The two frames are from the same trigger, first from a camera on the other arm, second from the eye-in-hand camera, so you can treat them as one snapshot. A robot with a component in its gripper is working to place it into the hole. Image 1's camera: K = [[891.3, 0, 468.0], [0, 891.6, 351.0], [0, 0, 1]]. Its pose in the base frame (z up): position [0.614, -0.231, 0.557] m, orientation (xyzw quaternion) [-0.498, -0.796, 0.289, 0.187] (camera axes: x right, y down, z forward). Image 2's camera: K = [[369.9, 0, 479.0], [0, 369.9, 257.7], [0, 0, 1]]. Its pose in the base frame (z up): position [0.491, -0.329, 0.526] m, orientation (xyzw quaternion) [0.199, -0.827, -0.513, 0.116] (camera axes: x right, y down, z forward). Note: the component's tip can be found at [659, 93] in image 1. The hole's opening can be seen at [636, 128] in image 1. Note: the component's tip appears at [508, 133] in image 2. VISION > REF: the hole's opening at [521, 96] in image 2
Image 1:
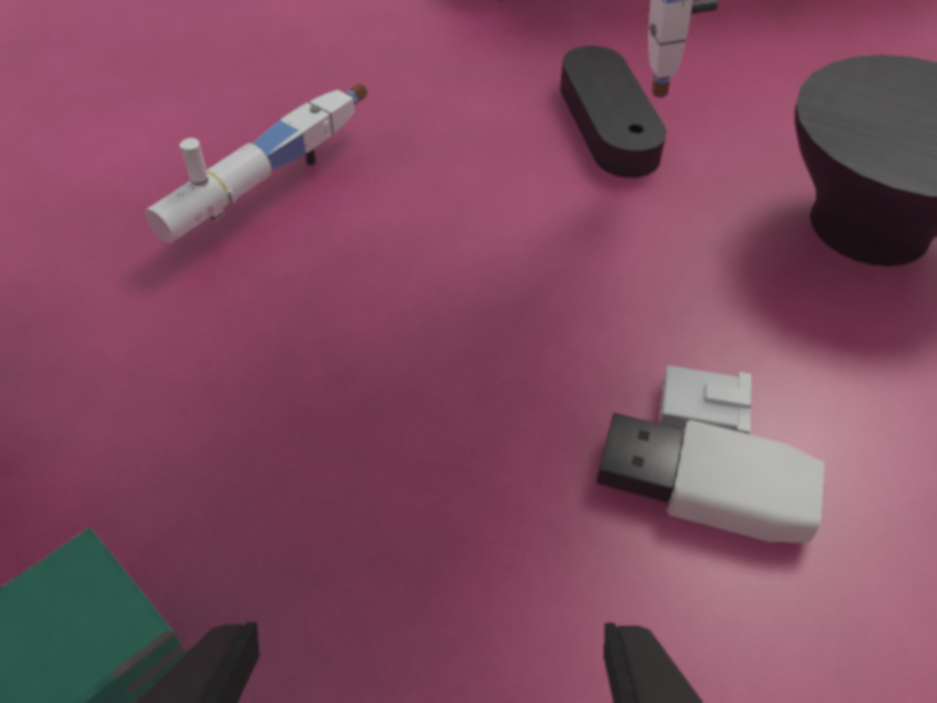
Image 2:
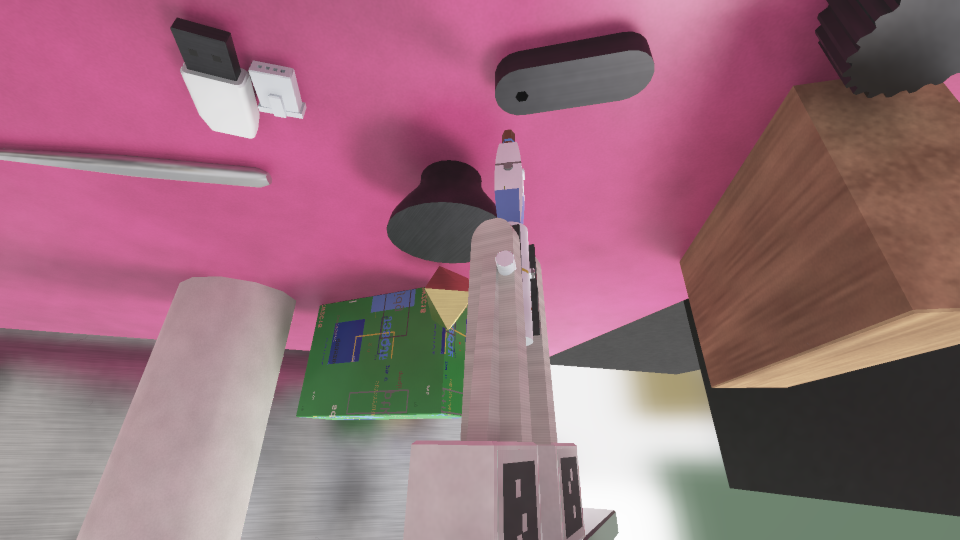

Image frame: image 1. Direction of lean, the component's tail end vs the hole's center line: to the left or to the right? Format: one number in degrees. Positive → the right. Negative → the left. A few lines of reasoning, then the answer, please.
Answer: Tip at [659, 93]
10 mm back along its center line: [665, 50]
If it were straight, that would be at [668, 50]
The difference has a component of 3.3 px to the left
At about 5.07 px/mm, that's 3.3 / 5.07 = 0.7 mm
Its tail end leans asin(0.7 / 10) = 4° that way, so its tip points to the right
So: -4

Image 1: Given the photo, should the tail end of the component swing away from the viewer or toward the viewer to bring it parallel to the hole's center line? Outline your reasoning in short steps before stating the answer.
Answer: Tip at [659, 93]
10 mm back along its center line: [665, 50]
If it were straight, that would be at [668, 50]
The difference has a component of 0.8 px toward the viewer
At about 2.68 px/mm, that's 0.8 / 2.68 = 0.3 mm
Its tail end leans asin(0.3 / 10) = 2° that way, so its tip points away from the viewer
So: Away

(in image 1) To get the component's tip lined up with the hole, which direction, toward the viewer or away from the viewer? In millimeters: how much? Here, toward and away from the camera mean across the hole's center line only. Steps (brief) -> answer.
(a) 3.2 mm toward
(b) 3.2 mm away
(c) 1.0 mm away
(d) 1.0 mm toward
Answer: Image 1: tip at [659, 93], hole at [636, 128]
Image 2: tip at [508, 133], hole at [521, 96]
Let g be the gap along the axis, d the offset away from image 1's camera, and s the offset to the right in image 1
s ≈ 3.5 mm
In image 1 it looks 7.7 mm out along the axis: 0.82 g + 0.57 d - 0.01 s = 7.7
In image 2 it looks -4.3 mm across the axis (right is positive): 0.92 d - 0.39 s = -4.3
Solving: g = 11.7 mm, d = -3.2 mm
So: b

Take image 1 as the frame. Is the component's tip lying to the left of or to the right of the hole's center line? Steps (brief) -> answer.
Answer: Tip at [659, 93], hole at [636, 128]
Gap along the axis ≈ 11.6 mm
Pushed straight in, it lands at [650, 139]
Its miss has a component of 16.2 px to the right
Scale that way ≈ 4.6 px/mm
Offset = 16.2 / 4.6 = 3.5 mm
So: Right

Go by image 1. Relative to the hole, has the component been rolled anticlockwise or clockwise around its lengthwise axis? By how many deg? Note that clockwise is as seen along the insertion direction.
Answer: 2 degrees clockwise
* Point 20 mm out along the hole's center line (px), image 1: [651, 46]
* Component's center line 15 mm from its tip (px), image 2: [509, 174]
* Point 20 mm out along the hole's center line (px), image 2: [524, 150]
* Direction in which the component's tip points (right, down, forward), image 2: [0.02, -0.86, 0.51]
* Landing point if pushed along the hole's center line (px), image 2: [507, 104]
